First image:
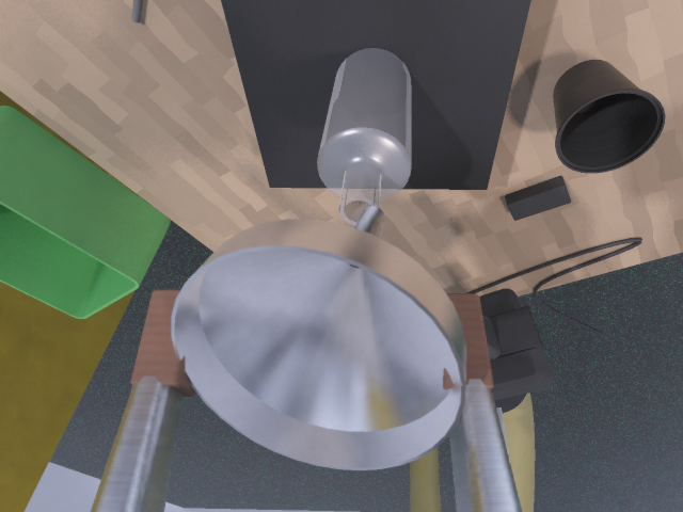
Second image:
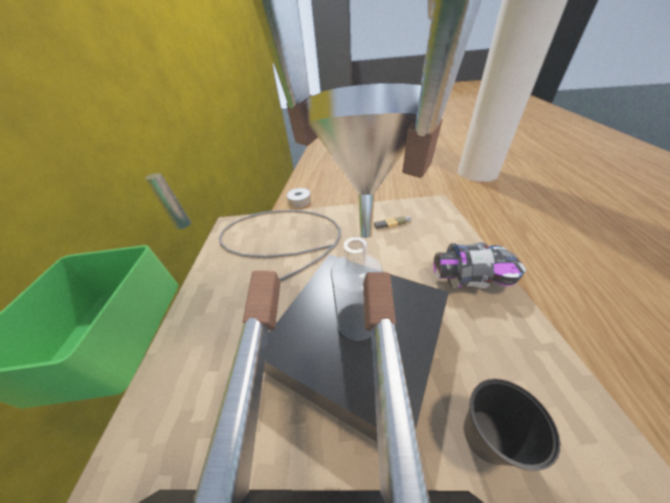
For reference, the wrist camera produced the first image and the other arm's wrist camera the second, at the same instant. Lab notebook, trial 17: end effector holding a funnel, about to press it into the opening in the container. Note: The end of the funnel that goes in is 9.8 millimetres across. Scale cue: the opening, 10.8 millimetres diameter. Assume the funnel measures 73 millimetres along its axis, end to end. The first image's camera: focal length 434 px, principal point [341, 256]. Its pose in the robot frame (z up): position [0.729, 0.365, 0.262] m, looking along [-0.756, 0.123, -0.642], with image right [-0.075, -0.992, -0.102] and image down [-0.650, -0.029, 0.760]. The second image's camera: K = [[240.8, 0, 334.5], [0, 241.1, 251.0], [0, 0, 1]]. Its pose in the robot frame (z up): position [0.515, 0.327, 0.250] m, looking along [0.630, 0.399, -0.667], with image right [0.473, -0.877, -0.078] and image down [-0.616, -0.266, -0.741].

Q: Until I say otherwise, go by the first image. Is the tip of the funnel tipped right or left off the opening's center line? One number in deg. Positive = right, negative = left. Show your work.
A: Tip at [373, 216]
50 mm back along its center line: [337, 306]
If it were straight, that would be at [363, 347]
The difference has a component of 29.5 px left
At about 3.9 px/mm, that's 29.5 / 3.9 = 7.6 mm
Its rear end leans asin(7.6 / 50) = 9° that way, so its tip points right
=> 9
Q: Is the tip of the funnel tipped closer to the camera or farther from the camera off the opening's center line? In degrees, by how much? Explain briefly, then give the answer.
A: If it were straight, the funnel would be seen about 44° from end-on
It's seen about 28° from end-on
Its rear end leans 44 - 28 = 16° closer to the camera, so its tip points farther from the camera
=> Farther, 16°
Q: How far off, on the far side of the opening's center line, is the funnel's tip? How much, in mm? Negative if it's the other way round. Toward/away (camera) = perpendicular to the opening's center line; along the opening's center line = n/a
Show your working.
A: The first image: tip at [373, 216], opening at [358, 211]
The second image: tip at [365, 236], opening at [355, 244]
Let g be the gap along the axis, d the offset away from the first image's camera, and s the offset to the right in the first image
s ≈ 5.2 mm
In the first image it looks 1.1 mm out along the axis: 0.69 g + 0.72 d - 0.02 s = 1.1
In the second image it looks 5.3 mm out along the axis: 0.76 g - 0.55 d - 0.34 s = 5.3
Solving: g = 6.2 mm, d = -4.3 mm
=> -4.3
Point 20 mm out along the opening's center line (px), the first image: [354, 254]
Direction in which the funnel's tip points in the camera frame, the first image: [0.24, -0.52, 0.82]
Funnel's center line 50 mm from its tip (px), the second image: [367, 148]
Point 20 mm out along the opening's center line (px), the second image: [354, 218]
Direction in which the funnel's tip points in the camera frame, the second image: [0.04, 0.92, 0.39]
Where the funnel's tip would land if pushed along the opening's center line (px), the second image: [365, 243]
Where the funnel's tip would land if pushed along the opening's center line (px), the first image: [374, 204]
